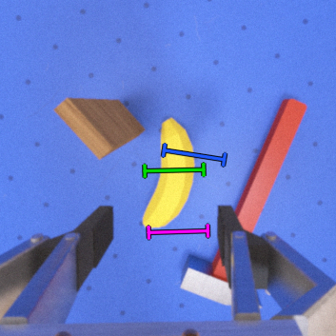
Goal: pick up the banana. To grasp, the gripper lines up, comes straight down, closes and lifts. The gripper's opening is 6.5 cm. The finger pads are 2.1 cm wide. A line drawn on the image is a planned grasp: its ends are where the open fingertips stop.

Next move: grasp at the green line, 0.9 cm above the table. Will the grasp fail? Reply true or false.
false
